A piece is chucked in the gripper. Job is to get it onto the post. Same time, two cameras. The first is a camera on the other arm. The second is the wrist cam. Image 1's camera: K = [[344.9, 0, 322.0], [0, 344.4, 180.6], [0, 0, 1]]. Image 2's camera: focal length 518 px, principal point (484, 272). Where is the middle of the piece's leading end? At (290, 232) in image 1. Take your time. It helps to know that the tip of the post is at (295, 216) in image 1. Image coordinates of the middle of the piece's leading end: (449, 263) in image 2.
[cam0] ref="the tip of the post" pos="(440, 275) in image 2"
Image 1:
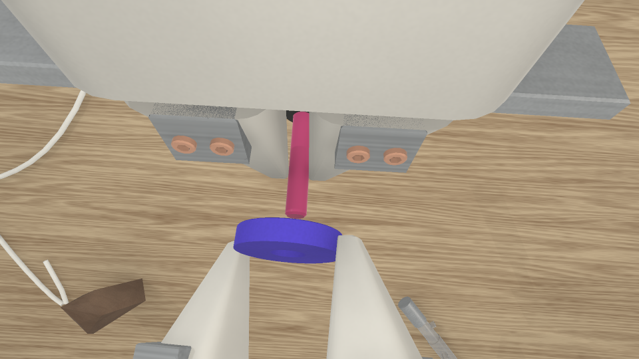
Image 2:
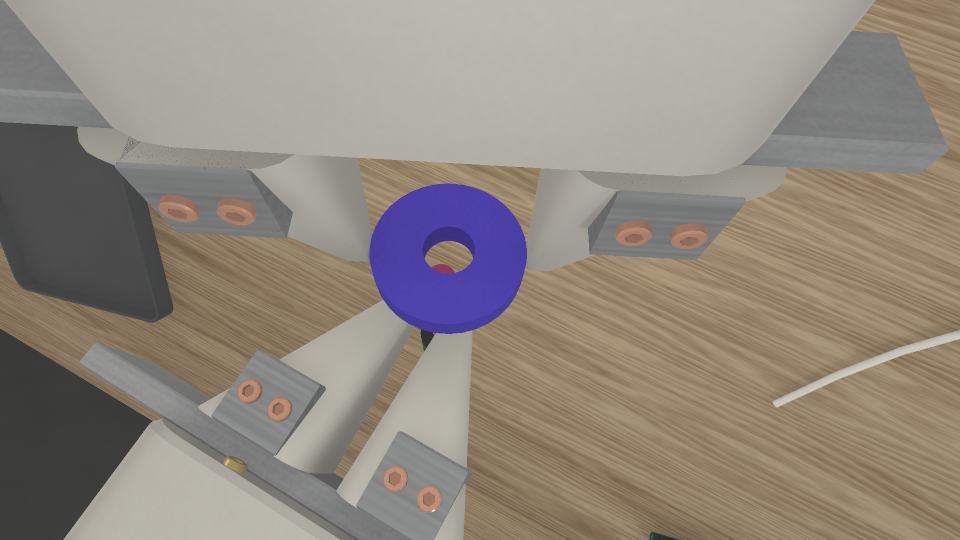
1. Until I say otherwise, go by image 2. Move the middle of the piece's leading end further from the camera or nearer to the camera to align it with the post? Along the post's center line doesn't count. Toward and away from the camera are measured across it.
Nearer
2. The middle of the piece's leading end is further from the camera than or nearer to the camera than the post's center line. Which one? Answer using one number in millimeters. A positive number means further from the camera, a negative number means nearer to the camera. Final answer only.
+0.6
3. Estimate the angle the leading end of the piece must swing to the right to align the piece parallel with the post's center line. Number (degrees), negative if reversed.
+1
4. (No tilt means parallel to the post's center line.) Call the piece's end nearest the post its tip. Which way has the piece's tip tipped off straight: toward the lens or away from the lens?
Away from the lens, by 2°.
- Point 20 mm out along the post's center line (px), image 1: (291, 279)
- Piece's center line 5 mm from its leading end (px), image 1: (288, 247)
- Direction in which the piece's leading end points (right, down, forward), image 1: [0.07, -0.92, 0.39]
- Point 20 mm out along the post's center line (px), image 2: (437, 232)
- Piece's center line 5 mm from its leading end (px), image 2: (449, 253)
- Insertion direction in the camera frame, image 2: [-0.04, 0.45, 0.89]
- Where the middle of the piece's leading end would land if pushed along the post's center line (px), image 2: (449, 272)
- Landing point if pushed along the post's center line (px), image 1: (291, 217)
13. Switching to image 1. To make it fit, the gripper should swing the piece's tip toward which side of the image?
Left
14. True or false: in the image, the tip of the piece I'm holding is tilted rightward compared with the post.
True
